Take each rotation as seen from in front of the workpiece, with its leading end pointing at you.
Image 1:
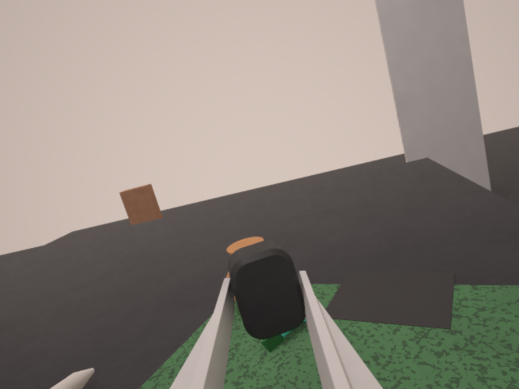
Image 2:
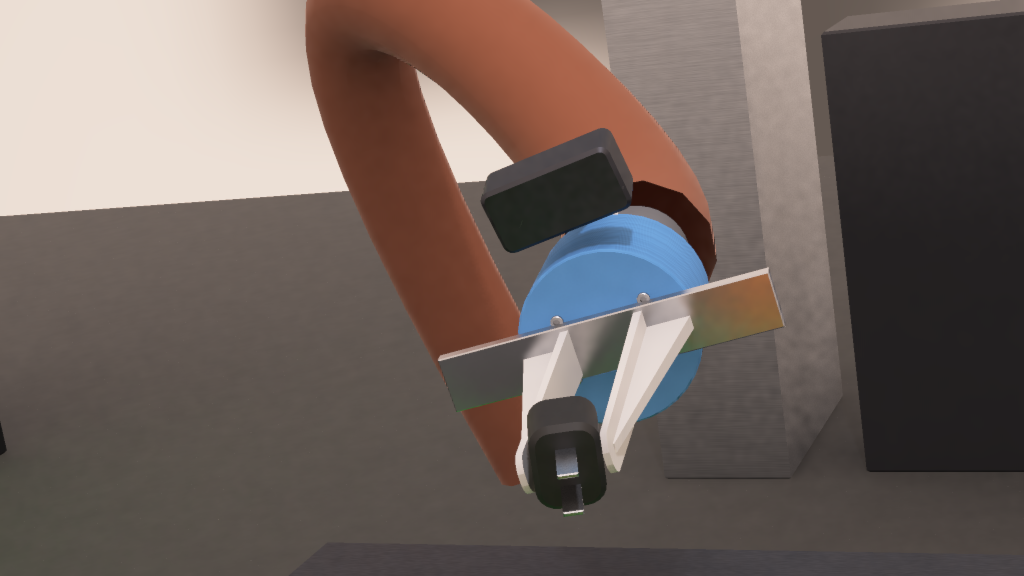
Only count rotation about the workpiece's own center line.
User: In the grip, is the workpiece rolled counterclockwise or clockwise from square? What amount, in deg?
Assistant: Clockwise, 11 degrees

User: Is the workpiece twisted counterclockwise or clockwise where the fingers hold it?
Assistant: Clockwise
